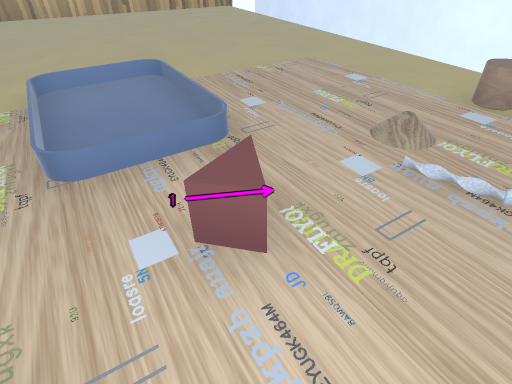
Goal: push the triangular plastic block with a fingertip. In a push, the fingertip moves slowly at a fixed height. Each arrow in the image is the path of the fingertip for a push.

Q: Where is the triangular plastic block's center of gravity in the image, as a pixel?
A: (236, 197)
